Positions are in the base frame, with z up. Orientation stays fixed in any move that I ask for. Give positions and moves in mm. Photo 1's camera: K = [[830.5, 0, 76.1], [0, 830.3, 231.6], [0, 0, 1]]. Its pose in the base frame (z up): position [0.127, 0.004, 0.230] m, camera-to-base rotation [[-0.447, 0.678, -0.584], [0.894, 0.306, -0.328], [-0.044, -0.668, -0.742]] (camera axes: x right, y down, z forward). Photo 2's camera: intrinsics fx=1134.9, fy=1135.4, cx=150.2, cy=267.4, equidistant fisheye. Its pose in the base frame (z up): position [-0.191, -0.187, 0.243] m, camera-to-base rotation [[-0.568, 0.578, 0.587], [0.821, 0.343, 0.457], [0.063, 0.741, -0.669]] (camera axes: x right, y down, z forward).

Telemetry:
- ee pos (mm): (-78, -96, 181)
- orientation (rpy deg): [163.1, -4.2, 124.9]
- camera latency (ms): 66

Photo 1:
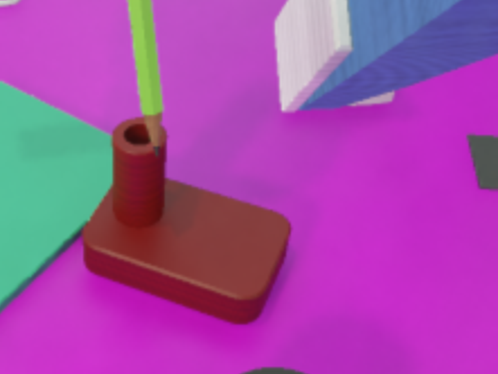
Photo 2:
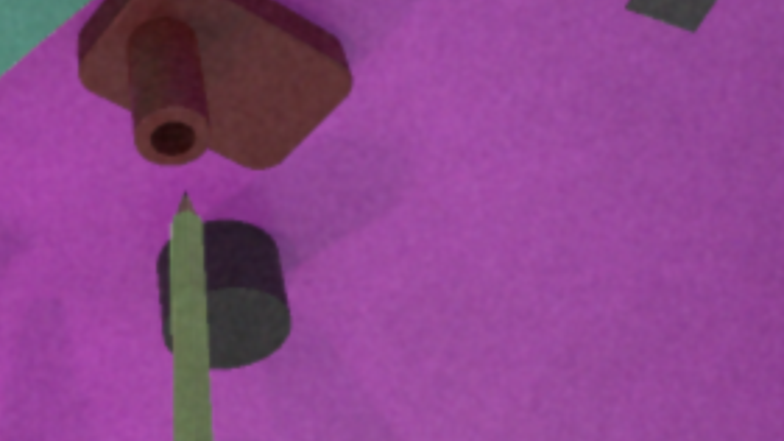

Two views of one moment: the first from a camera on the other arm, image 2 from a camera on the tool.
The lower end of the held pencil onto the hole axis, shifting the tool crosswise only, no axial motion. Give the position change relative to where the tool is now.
(-10, -10, 0)
